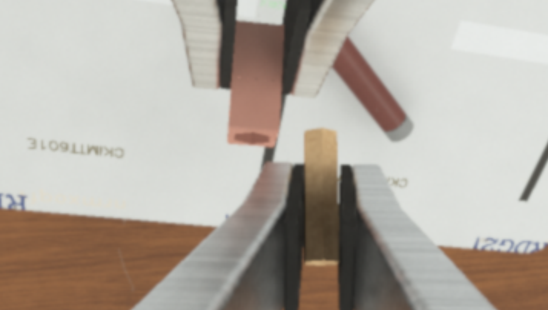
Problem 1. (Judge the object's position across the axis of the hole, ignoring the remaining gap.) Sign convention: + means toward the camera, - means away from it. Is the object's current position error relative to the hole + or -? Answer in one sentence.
The error is +.
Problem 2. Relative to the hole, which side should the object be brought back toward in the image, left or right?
Left
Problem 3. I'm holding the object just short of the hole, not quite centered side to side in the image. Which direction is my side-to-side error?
Rightward.
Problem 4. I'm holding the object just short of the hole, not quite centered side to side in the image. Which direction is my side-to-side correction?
Leftward.
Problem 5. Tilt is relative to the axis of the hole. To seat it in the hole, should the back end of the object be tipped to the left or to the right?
left
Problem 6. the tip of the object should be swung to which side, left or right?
right
